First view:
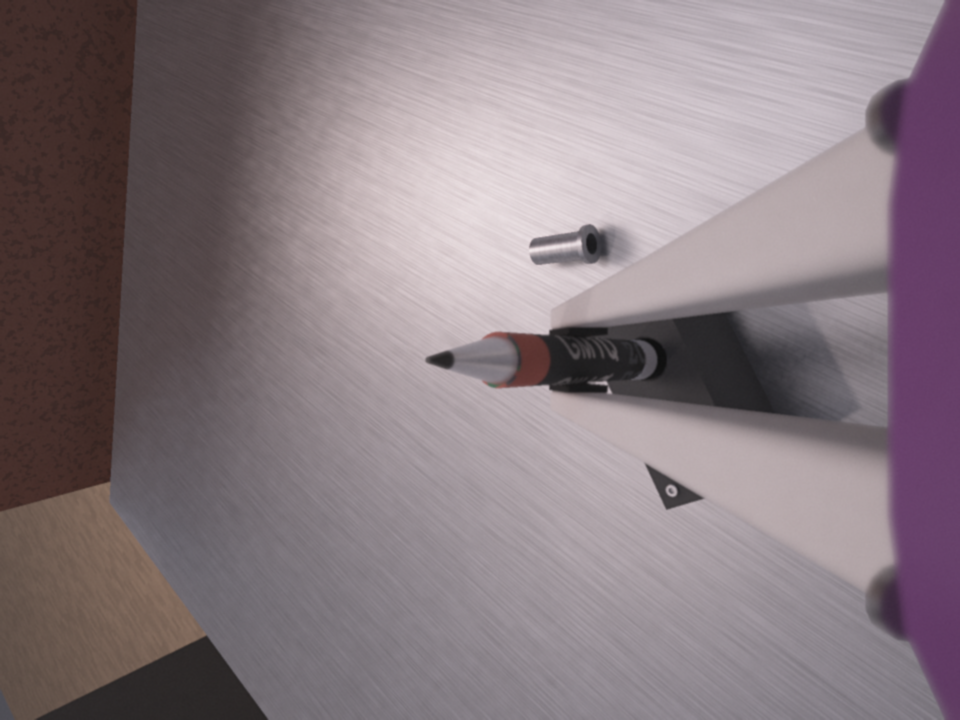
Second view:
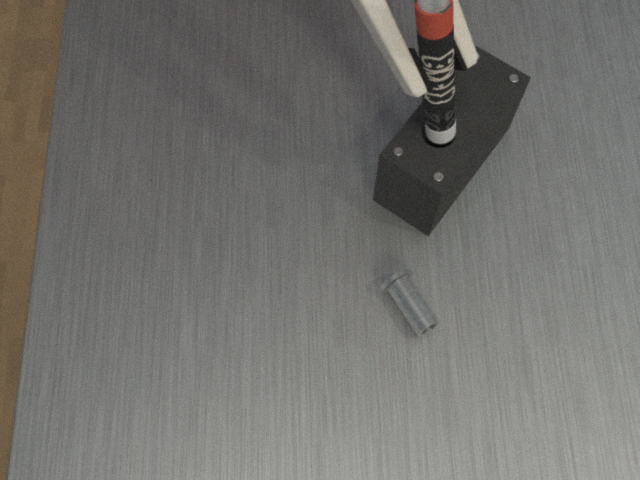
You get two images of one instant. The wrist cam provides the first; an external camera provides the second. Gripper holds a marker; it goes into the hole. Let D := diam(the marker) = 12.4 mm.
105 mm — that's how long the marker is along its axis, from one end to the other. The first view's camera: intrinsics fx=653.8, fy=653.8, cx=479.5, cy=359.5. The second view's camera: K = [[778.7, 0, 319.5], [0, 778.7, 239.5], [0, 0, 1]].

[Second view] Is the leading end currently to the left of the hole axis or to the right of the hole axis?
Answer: right
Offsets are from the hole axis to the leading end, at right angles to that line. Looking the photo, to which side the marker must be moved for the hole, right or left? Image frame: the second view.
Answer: Left
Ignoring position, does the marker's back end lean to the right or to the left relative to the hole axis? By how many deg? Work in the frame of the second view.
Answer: left, 9.5 deg
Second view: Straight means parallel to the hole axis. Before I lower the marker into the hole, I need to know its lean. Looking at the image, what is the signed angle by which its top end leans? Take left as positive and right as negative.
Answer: 9.5°
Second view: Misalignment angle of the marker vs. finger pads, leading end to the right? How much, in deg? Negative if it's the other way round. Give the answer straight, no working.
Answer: 0.0
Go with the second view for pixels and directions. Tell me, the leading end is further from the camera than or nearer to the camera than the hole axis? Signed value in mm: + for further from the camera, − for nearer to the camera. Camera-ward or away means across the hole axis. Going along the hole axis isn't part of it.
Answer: -0.8
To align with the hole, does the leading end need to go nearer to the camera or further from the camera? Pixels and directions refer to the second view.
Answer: further
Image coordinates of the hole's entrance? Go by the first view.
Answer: [646, 359]
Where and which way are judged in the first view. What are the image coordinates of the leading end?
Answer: [639, 359]
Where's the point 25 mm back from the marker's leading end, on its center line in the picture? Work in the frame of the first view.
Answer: [606, 359]
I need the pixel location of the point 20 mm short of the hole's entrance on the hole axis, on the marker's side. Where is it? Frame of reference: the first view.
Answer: [615, 369]
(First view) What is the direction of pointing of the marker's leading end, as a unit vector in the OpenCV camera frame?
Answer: [0.58, 0.00, 0.82]
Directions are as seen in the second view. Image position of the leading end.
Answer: [440, 131]
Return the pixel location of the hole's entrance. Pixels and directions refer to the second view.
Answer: [438, 132]
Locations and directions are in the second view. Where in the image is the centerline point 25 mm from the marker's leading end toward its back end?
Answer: [439, 98]
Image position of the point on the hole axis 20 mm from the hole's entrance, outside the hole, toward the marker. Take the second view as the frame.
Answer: [445, 106]
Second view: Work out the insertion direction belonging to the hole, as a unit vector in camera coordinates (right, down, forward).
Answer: [0.00, 0.40, 0.92]
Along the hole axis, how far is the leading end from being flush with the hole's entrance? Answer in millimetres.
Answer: 2.4 mm
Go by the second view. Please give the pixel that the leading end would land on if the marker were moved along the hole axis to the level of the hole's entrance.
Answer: [440, 135]
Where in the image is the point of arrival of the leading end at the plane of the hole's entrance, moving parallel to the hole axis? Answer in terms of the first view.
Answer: [642, 358]
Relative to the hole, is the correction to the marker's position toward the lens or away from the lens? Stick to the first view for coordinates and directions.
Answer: Toward the lens
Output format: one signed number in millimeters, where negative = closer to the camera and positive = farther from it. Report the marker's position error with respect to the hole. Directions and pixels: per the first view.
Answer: 1.1
